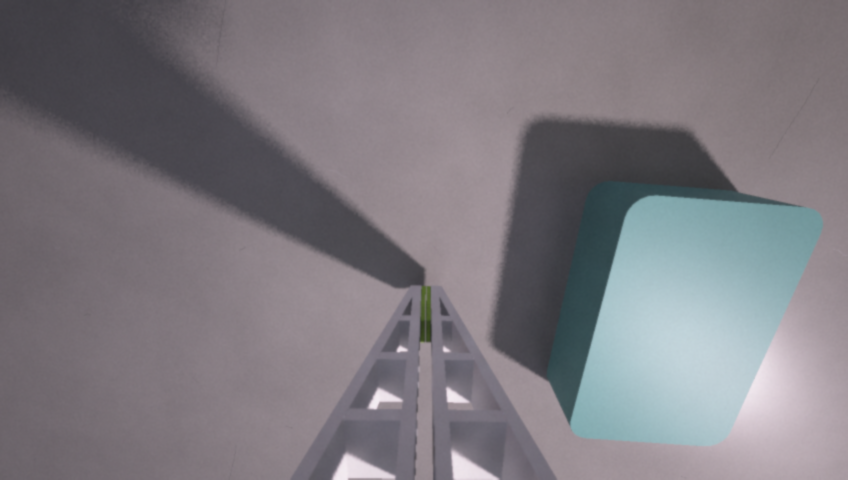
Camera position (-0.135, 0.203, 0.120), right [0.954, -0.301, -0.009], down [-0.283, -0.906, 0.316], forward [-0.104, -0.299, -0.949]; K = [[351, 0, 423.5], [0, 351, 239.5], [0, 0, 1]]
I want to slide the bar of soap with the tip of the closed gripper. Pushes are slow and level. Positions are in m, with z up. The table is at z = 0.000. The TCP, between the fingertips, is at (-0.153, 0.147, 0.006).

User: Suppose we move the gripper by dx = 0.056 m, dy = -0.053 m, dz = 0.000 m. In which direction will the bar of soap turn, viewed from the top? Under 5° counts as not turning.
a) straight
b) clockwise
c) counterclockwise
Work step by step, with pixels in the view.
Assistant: The push goes from (426, 295) to (604, 373).
In the view, it goes mostly right.
The center of mass is at (657, 315). Projected to the push's height, it's at (646, 305).
The push's line passes below the center of mass.
Pushing right, below the center of mass, turns it counterclockwise.
Answer: c
